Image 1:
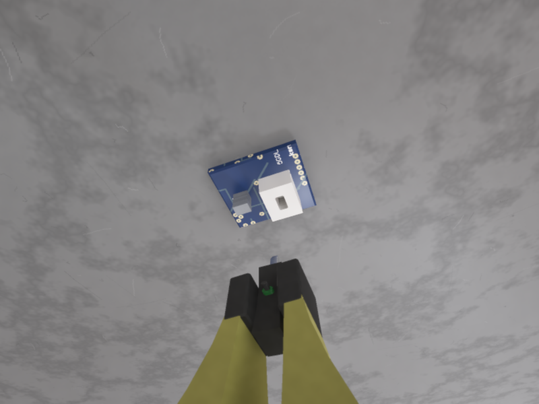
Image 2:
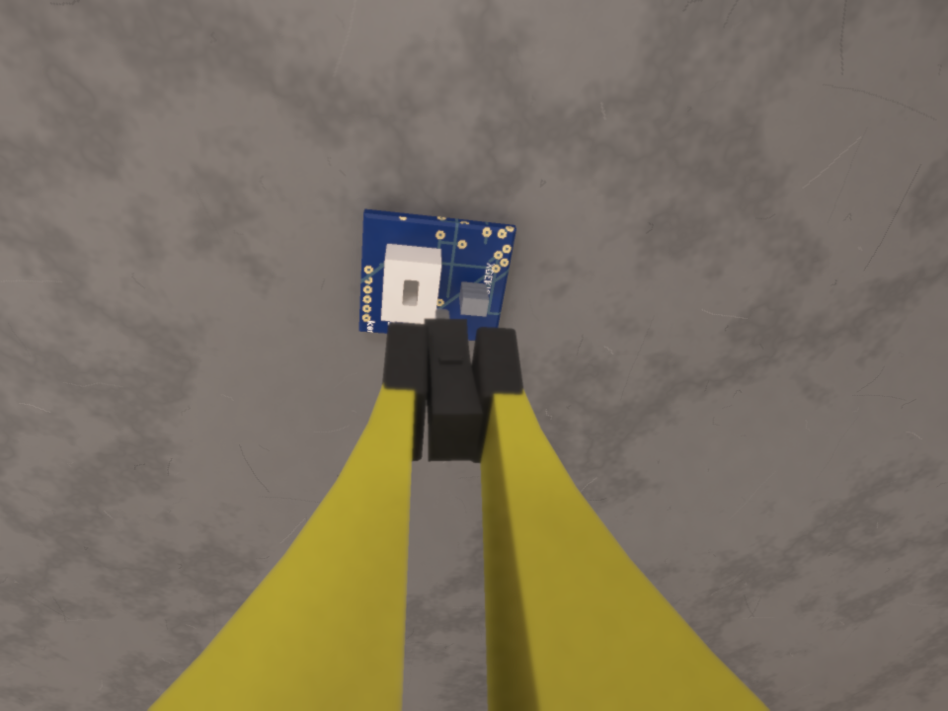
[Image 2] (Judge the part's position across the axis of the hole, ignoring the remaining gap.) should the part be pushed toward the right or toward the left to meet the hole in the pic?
toward the left
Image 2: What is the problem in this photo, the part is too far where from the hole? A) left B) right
B
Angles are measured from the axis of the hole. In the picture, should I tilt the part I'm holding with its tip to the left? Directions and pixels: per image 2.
No
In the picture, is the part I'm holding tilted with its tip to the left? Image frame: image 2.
Yes
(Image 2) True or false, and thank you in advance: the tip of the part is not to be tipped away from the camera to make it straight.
False
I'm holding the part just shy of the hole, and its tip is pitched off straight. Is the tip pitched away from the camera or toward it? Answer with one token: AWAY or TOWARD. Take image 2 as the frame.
TOWARD
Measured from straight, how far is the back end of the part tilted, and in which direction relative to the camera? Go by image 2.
8°, away from the camera
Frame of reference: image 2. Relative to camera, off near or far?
Near
